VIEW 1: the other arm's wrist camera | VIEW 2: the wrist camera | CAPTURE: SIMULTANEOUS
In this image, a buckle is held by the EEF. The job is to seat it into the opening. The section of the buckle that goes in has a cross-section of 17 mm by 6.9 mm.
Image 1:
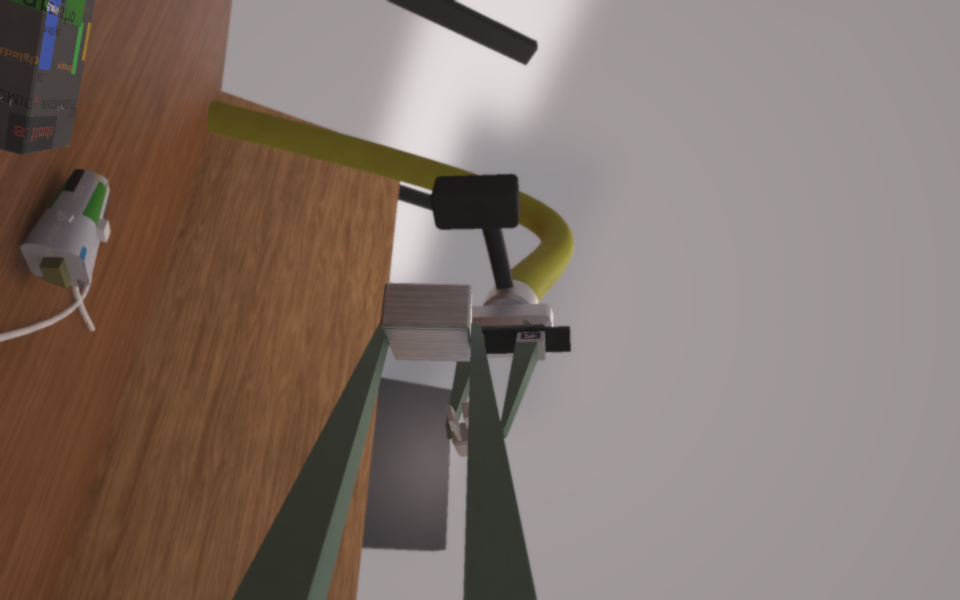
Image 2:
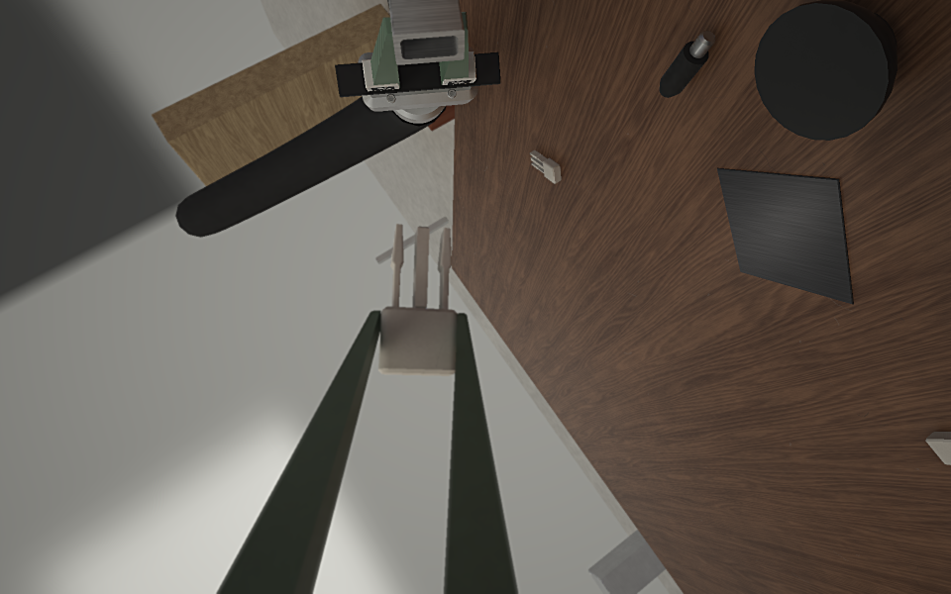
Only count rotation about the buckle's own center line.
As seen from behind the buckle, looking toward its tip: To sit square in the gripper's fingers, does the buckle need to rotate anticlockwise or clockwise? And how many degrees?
Anticlockwise, 11°

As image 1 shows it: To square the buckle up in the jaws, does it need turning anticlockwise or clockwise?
Clockwise
